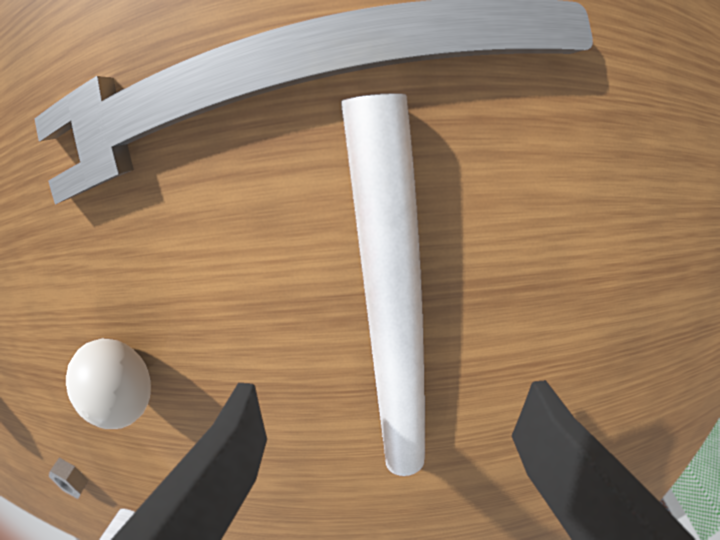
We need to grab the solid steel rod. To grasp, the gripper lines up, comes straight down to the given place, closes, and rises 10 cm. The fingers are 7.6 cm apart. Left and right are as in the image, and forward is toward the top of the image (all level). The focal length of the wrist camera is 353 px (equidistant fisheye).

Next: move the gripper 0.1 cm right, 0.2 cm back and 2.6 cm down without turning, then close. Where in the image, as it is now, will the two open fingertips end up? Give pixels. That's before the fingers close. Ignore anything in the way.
[281, 365] and [497, 364]

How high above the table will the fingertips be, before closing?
1.7 cm

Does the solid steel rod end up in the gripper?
No.

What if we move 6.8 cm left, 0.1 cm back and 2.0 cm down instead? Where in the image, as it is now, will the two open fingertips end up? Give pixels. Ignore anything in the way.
[114, 357] and [299, 376]

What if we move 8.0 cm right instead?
[533, 408] and [687, 378]

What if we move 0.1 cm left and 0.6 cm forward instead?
[254, 398] and [523, 396]
